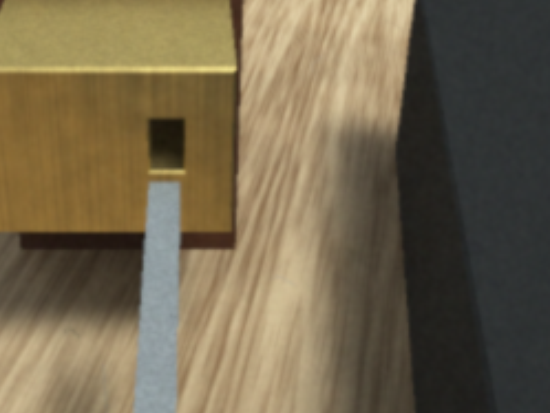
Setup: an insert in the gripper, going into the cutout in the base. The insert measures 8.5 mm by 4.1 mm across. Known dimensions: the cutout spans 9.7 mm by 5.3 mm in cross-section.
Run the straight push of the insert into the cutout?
Yes. It's lined up and straight, so push it straight in.
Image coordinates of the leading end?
[164, 206]
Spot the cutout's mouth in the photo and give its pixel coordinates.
[166, 145]
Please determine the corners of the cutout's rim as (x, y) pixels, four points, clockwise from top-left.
[148, 119], [184, 119], [184, 171], [149, 171]
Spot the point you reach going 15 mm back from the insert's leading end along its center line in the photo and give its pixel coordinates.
[161, 297]
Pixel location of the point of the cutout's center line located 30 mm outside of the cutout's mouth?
[160, 312]
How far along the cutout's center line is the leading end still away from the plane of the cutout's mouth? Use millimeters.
12.5 mm
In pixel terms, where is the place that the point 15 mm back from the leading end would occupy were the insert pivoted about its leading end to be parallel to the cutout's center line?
[161, 296]
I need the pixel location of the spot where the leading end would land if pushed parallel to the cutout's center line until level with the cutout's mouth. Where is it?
[166, 147]
